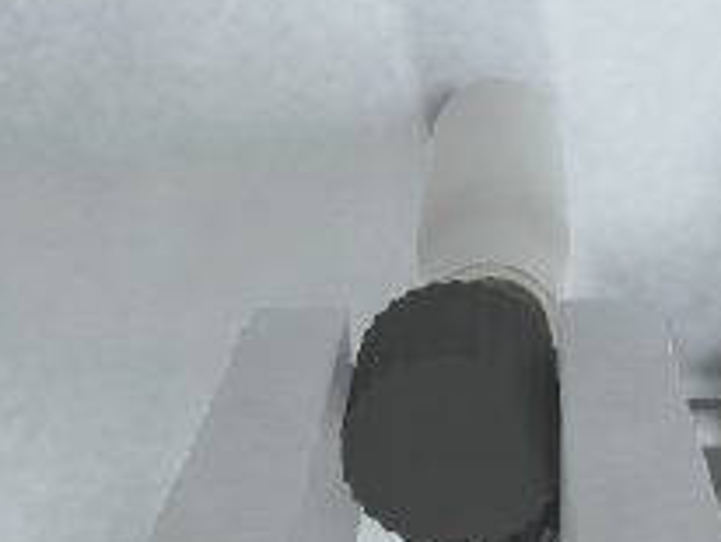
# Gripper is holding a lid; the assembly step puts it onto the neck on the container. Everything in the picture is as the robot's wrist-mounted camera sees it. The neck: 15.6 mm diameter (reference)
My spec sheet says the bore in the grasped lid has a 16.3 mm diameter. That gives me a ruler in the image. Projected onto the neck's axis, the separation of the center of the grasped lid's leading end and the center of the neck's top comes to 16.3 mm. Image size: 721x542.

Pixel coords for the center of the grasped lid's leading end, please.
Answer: [457, 373]
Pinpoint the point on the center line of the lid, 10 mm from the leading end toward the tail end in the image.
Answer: [454, 422]
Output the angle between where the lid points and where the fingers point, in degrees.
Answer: 0
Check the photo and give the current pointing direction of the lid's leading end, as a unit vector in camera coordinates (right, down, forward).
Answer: [0.06, -0.50, 0.86]
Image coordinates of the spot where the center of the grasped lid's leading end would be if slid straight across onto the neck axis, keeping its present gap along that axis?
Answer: [488, 400]
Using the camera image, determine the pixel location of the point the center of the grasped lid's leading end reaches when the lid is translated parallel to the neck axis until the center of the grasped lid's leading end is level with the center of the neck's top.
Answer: [462, 305]
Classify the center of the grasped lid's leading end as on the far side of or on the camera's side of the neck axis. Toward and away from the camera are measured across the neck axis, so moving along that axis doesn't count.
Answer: camera's side
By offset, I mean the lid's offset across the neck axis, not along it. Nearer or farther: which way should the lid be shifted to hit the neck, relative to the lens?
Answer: Farther
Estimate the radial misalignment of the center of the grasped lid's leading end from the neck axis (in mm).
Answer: 4
